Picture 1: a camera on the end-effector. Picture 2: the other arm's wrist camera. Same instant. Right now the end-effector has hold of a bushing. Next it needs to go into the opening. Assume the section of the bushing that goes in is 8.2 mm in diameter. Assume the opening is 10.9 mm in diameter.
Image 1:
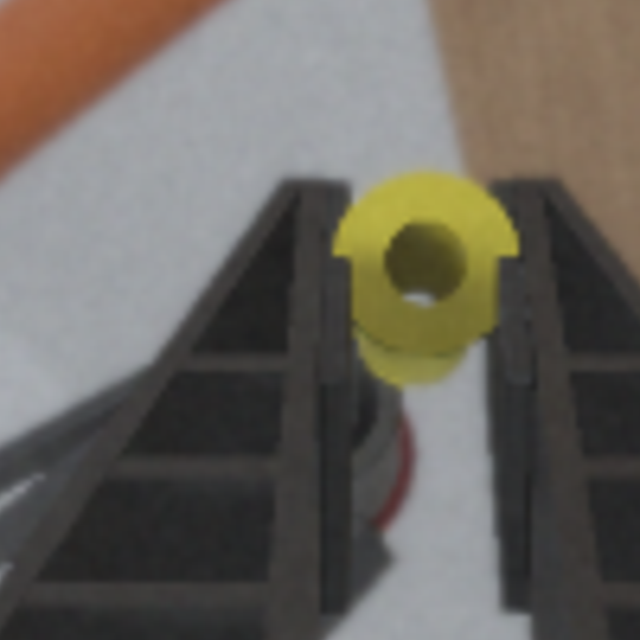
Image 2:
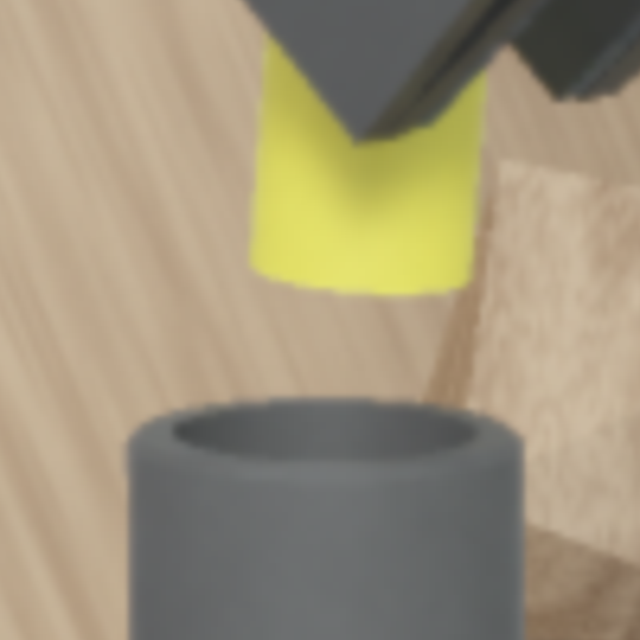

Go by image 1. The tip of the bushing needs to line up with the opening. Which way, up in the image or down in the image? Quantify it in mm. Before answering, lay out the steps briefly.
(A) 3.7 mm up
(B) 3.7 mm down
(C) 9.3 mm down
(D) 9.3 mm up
Tip at [414, 329], opening at [305, 394]
Gap along the axis ≈ 4.4 mm
Pushed straight in, it lands at [413, 344]
Its miss has a component of 50.1 px up in the image
Scale that way ≈ 13.69 px/mm
Offset = 50.1 / 13.69 = 3.7 mm
So: B
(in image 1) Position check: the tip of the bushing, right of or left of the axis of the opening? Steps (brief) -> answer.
Tip at [414, 329], opening at [305, 394]
Gap along the axis ≈ 4.4 mm
Pushed straight in, it lands at [413, 344]
Its miss has a component of 107.9 px right
Scale that way ≈ 13.91 px/mm
Offset = 107.9 / 13.91 = 7.8 mm
So: right
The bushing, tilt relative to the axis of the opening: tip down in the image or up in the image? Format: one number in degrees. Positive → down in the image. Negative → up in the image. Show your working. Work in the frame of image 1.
Tip at [414, 329]
20 mm back along its center line: [423, 275]
If it were straight, that would be at [421, 251]
The difference has a component of 24.4 px down in the image
At about 15.69 px/mm, that's 24.4 / 15.69 = 1.6 mm
Its tail end leans asin(1.6 / 20) = 5° that way, so its tip points up in the image
So: -5
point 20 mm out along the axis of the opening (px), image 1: [296, 326]
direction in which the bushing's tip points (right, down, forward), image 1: [-0.01, 0.28, 0.96]
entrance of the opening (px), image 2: [324, 431]
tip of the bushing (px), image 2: [359, 270]
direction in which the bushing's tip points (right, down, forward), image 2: [-0.06, 0.98, 0.20]
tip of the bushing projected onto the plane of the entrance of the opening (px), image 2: [359, 388]
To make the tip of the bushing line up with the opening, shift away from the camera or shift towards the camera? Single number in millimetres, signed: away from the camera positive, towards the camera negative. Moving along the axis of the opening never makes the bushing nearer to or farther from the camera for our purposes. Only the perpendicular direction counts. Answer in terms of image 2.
-8.5
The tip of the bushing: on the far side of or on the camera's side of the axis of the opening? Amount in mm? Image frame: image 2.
8.5 mm to the far side
